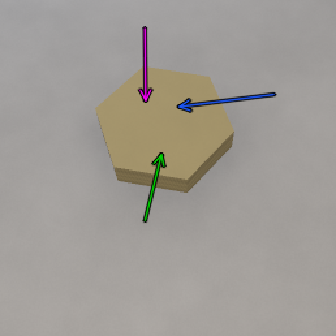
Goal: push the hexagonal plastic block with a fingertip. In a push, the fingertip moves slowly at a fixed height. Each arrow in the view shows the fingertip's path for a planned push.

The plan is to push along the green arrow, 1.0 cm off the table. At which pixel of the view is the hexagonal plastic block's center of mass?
(164, 127)

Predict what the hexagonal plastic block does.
It slides along with almost no turn.
